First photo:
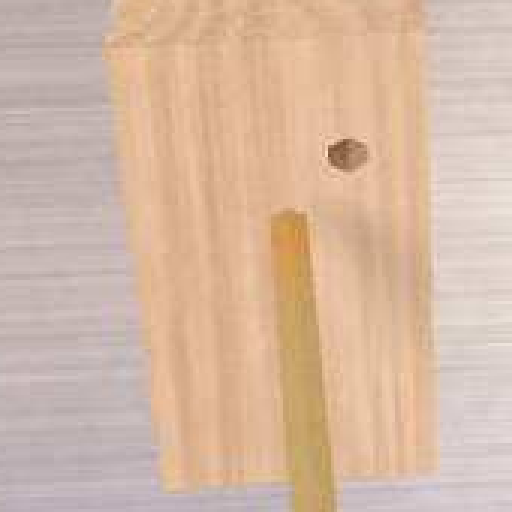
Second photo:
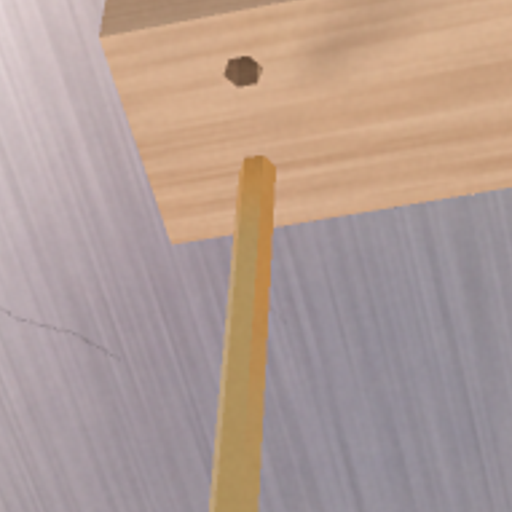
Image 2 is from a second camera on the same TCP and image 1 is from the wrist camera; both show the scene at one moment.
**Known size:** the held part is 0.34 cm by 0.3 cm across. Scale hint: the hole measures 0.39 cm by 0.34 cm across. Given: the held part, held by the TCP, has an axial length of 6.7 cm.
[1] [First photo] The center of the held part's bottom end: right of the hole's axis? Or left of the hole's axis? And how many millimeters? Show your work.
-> Leading end at (288, 223), hole at (348, 154)
Gap along the axis ≈ 7.3 mm
Pushed straight in, it lands at (289, 160)
Its miss has a component of 59.5 px left
Scale that way ≈ 11.84 px/mm
Offset = 59.5 / 11.84 = 5.0 mm
=> Left, 5.0 mm

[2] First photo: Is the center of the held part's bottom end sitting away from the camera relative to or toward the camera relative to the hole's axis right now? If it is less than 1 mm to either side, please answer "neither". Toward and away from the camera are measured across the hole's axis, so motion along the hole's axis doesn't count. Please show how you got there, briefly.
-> The first photo: leading end at (288, 223), hole at (348, 154)
The second photo: leading end at (257, 168), hole at (243, 71)
Let g be the gap along the axis, d the offset away from the first photo's camera, and s the offset to the right in the first photo
s ≈ -5.0 mm
In the first photo it looks 5.0 mm out along the axis: 0.66 g + 0.75 d + 0.02 s = 5.0
In the second photo it looks 1.5 mm across the axis (right is positive): 0.98 d - 0.22 s = 1.5
Solving: g = 7.3 mm, d = 0.4 mm
=> neither

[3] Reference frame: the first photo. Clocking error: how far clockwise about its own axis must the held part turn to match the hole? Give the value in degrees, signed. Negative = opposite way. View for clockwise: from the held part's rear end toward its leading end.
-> -2

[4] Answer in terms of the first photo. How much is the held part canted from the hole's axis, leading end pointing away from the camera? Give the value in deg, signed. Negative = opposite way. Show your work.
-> If it were straight, the held part would be seen about 43° from end-on
It's seen about 42° from end-on
Its rear end leans 43 - 42 = 1° toward the camera, so its leading end points away from the camera
=> +1

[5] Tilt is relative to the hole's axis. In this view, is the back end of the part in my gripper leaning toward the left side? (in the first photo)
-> No

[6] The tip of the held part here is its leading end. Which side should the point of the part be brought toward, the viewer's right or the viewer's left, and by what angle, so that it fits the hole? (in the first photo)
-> The viewer's right, 4°
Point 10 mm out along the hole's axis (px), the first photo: (352, 242)
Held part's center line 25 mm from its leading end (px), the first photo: (311, 492)
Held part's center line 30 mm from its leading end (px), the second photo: (237, 456)
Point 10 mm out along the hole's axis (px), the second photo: (241, 146)
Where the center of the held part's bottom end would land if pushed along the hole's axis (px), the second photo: (257, 112)

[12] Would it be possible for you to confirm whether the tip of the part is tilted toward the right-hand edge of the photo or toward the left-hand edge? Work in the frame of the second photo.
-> It is tilted toward the right-hand edge.

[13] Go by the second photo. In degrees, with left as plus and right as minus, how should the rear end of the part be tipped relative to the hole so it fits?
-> -3°
